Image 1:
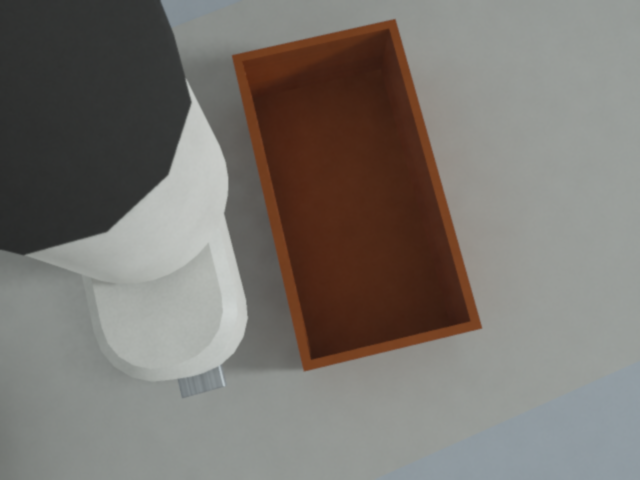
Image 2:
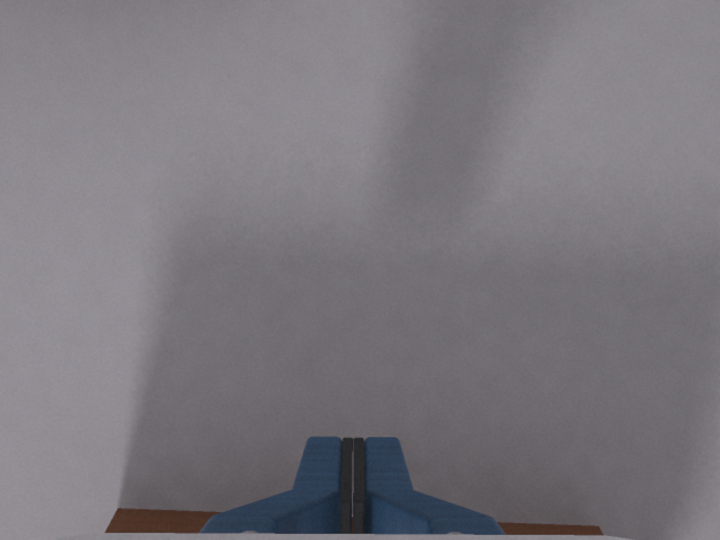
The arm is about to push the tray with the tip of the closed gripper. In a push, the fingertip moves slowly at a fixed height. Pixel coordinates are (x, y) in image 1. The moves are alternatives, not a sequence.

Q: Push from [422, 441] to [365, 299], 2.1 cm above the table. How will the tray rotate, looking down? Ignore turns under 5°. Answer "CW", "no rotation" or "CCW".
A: no rotation

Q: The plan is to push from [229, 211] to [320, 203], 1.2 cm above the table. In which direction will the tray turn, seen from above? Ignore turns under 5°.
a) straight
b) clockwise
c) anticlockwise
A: a

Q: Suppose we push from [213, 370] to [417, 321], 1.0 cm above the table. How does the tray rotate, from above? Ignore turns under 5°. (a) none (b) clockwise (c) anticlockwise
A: c
